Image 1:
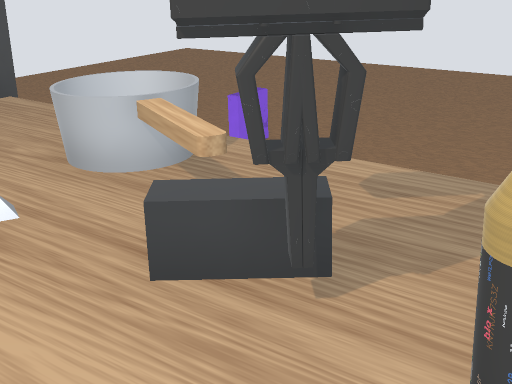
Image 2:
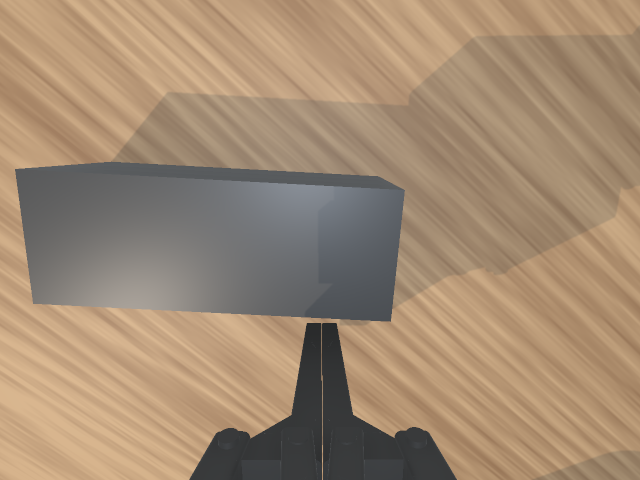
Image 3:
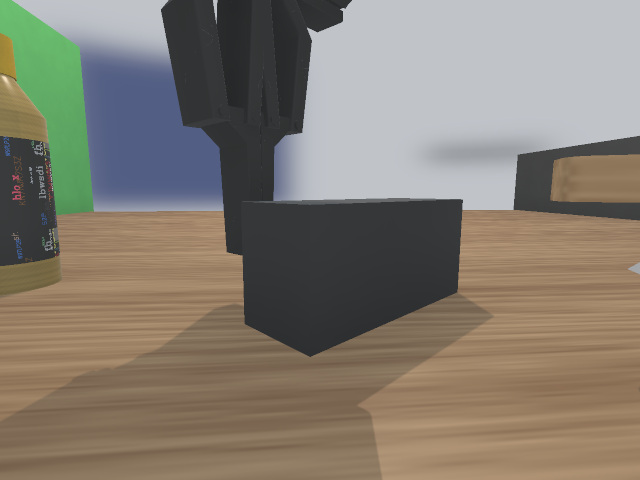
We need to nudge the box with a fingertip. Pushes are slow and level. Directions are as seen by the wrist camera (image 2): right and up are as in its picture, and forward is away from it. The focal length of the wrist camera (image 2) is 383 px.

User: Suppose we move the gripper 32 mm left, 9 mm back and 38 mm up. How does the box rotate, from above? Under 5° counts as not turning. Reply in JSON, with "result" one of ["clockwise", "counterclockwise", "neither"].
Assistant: {"result": "neither"}
